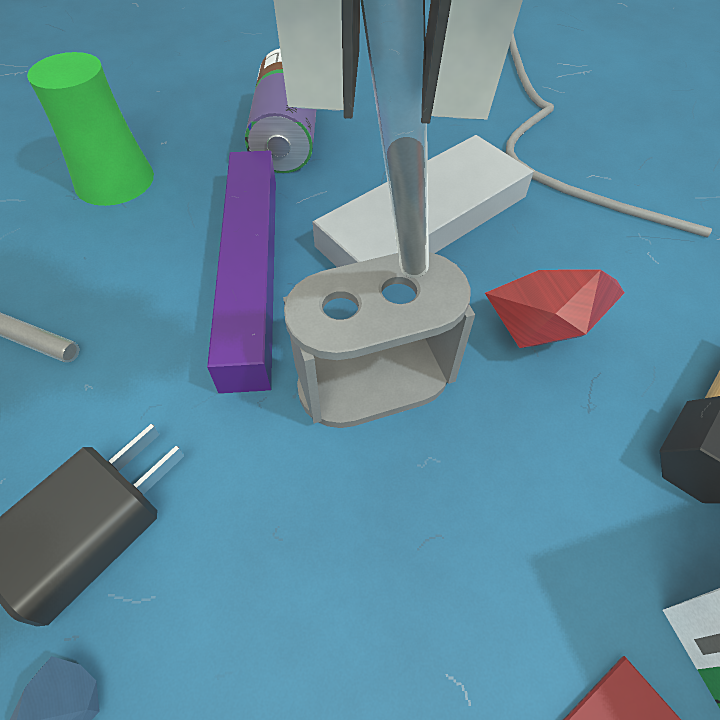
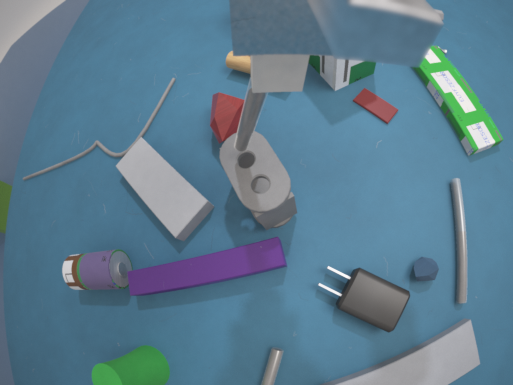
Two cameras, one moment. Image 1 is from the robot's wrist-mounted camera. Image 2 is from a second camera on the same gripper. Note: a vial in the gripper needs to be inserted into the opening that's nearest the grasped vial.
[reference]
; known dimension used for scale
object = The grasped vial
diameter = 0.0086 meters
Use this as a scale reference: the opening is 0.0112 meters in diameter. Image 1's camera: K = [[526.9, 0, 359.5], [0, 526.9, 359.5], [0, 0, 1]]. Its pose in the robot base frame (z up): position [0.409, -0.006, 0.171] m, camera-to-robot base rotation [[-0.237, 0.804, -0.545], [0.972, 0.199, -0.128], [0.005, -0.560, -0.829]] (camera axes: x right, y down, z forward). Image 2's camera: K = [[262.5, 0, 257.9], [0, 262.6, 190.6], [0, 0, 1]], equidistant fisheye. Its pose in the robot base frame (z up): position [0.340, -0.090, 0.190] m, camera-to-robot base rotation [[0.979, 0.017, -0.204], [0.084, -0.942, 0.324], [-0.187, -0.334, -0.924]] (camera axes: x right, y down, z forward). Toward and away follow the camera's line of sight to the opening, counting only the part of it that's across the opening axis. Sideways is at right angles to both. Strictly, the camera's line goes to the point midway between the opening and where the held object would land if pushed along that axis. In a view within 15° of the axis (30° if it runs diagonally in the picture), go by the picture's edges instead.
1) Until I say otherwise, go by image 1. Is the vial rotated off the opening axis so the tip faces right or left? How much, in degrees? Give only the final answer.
5 degrees right

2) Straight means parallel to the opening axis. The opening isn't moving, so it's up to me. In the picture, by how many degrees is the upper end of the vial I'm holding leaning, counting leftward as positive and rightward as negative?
5°

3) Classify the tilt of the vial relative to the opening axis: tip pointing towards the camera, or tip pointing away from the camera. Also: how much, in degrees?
21 degrees away

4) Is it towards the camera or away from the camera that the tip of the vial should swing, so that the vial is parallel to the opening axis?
Towards

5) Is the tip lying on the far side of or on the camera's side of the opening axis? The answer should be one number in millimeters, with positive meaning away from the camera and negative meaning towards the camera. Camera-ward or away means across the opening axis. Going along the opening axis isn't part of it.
1

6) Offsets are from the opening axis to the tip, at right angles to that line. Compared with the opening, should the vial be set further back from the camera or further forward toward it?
Further forward

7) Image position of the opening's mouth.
(399, 288)

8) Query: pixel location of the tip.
(414, 265)

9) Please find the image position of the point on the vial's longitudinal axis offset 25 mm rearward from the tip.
(411, 225)

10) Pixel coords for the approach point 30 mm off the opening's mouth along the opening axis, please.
(407, 211)

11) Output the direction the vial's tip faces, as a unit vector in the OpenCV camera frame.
[0.13, 0.24, 0.96]

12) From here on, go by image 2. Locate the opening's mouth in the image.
(245, 159)

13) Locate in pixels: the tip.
(240, 146)

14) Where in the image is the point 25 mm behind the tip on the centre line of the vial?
(246, 126)

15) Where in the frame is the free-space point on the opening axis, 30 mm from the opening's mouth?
(232, 134)

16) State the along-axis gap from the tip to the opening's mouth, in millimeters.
10

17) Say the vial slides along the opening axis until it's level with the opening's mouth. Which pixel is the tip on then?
(244, 154)

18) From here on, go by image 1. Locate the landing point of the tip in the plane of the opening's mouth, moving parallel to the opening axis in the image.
(411, 287)

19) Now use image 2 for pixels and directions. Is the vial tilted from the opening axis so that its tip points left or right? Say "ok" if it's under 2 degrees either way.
Left

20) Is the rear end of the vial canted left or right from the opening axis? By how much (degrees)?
17 degrees right
